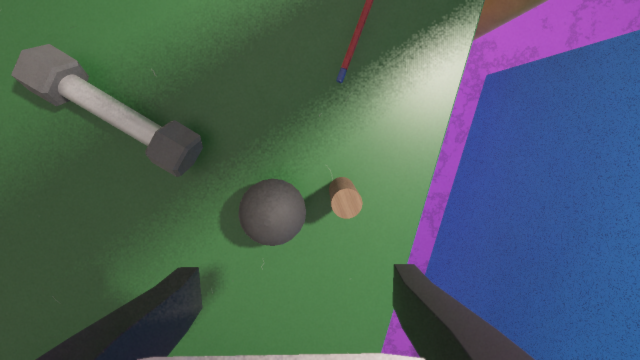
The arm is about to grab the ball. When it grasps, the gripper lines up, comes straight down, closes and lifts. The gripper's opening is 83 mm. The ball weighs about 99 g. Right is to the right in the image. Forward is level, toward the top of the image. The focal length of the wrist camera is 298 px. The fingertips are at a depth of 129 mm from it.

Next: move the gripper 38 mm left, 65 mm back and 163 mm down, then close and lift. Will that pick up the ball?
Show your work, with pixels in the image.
Open fingertips: (230, 260) and (312, 259)
Their height above the table: 49 mm
Way in: clear.
Between the pads: nothing. They close 6 mm to the side of it.
Answer: No.
